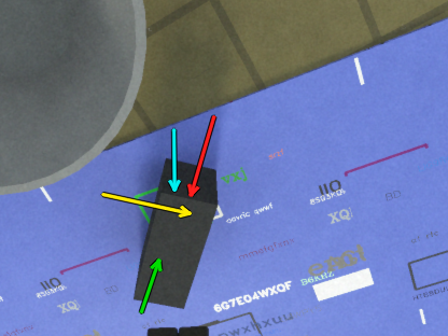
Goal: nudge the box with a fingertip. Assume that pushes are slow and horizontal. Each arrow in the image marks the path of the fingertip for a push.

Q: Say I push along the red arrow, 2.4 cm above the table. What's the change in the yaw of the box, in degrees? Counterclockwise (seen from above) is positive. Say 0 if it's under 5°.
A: 0
